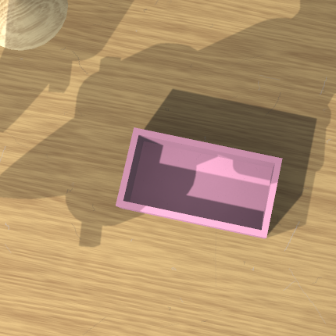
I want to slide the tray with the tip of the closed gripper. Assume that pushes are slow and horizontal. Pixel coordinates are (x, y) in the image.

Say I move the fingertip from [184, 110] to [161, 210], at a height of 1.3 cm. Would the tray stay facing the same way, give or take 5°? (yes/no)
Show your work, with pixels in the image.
In the image, it goes mostly down.
The center of mass is at [200, 184].
The push's line passes left of the center of mass.
Pushing down, left of the center of mass, turns it counterclockwise.
Answer: no
